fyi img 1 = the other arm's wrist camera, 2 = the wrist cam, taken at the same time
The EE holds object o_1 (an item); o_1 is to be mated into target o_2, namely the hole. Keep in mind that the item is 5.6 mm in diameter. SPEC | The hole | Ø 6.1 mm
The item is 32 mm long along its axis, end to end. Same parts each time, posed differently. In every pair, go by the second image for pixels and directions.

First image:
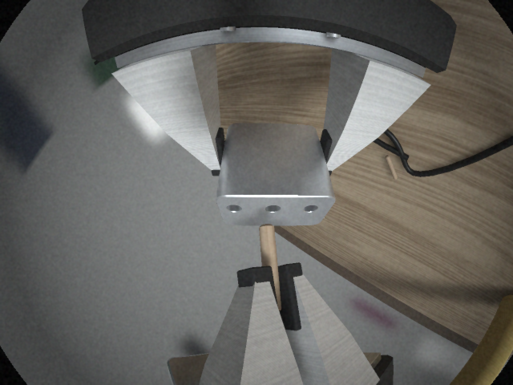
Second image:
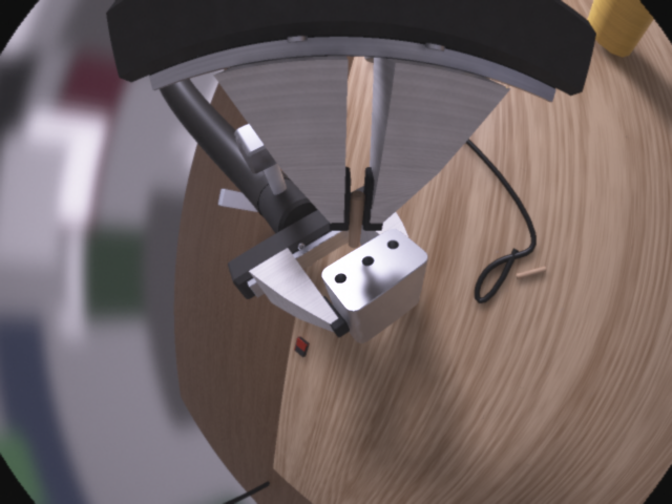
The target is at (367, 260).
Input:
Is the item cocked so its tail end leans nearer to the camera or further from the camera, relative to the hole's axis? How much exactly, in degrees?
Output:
6.7° nearer

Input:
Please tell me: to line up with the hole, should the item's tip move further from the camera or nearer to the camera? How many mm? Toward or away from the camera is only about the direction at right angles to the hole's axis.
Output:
3 mm nearer

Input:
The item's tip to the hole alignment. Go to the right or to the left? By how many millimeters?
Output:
6 mm right

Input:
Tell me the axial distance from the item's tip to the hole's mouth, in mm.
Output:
10

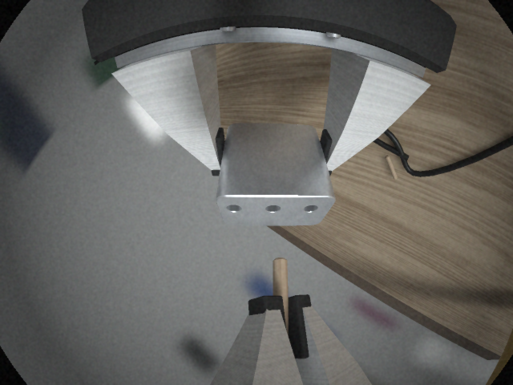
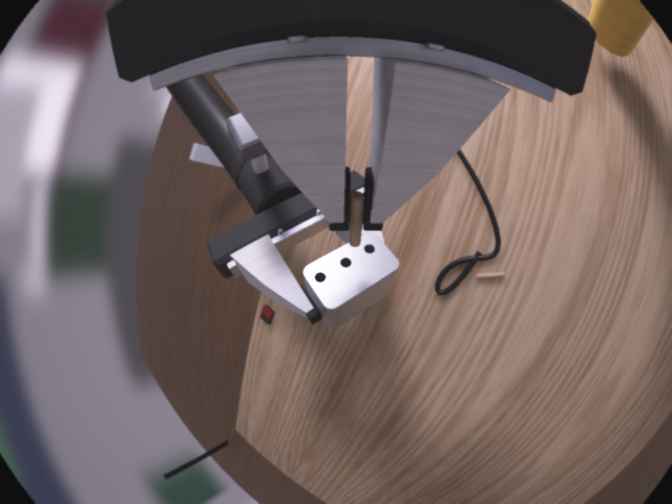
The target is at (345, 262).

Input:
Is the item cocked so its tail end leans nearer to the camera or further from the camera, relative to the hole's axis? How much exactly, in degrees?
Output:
1.1° further

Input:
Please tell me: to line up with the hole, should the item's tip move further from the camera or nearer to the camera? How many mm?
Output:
1 mm further

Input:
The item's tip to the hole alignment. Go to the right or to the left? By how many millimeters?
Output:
4 mm left

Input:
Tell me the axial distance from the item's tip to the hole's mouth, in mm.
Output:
20

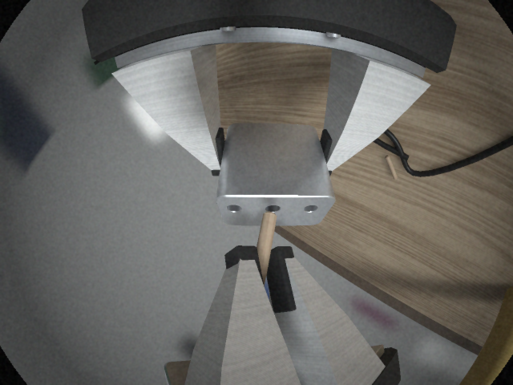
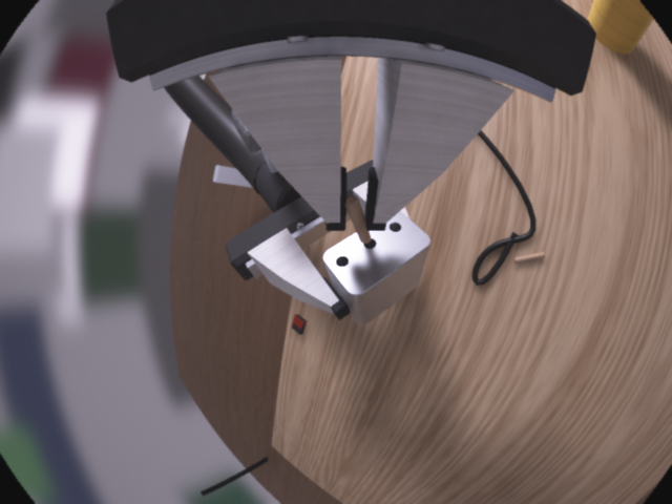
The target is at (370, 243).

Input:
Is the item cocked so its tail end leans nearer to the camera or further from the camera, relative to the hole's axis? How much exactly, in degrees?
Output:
9.4° nearer

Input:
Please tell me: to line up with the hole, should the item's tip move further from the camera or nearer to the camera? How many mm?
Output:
1 mm nearer

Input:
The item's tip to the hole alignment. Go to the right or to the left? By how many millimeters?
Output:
2 mm right

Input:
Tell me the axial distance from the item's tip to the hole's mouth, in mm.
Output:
3
